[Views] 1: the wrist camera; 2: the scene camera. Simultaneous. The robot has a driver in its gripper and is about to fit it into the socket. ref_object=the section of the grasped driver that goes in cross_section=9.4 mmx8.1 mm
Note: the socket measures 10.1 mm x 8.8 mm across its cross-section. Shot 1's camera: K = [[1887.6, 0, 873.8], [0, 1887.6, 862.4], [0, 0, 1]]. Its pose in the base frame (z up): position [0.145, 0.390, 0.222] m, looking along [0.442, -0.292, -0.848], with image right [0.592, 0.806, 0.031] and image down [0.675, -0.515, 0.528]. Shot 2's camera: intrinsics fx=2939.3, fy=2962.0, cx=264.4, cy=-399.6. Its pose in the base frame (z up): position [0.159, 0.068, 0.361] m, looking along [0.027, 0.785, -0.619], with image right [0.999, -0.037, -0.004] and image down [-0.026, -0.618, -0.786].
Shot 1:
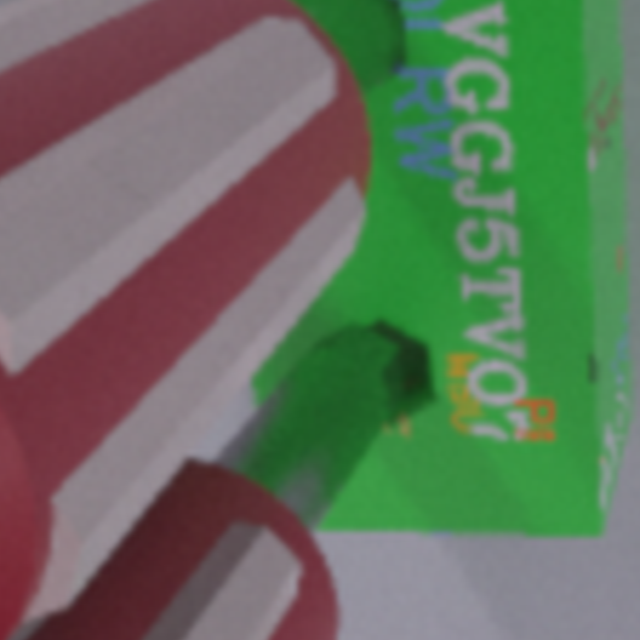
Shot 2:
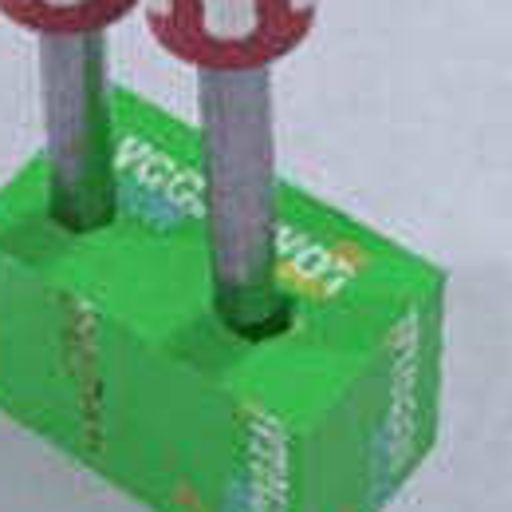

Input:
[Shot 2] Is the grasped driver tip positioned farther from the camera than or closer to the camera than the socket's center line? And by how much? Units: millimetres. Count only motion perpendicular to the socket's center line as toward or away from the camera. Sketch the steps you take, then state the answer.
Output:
Shot 2: tip at (245, 301), socket at (259, 311)
Shot 1: tip at (360, 368), socket at (383, 372)
Let g be the gap along the axis, d the offset away from shot 2's camera, and s the offset to the right in shot 2
s ≈ -1.9 mm
In shot 2 it looks 1.3 mm out along the axis: 0.62 g + 0.78 d = 1.3
In shot 1 it looks 0.9 mm out along the axis: 0.36 g - 0.88 d + 0.3 s = 0.9
Solving: g = 2.8 mm, d = -0.5 mm
Answer: closer, 0.5 mm
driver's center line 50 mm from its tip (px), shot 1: (213, 564)
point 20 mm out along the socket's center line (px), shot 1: (341, 442)
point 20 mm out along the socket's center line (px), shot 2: (259, 213)
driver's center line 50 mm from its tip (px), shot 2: (233, 43)
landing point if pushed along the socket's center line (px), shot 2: (246, 314)
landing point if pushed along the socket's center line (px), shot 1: (366, 360)

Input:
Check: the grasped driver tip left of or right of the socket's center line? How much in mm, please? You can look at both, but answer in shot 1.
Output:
left, 1.5 mm

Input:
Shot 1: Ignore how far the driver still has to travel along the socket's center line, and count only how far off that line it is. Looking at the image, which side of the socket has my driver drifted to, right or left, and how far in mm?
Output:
Left, 1.5 mm

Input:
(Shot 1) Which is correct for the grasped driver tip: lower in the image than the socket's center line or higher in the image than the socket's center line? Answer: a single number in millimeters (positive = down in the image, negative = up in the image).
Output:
-1.3

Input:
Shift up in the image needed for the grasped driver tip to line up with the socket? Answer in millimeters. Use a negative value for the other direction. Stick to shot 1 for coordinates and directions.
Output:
-1.3
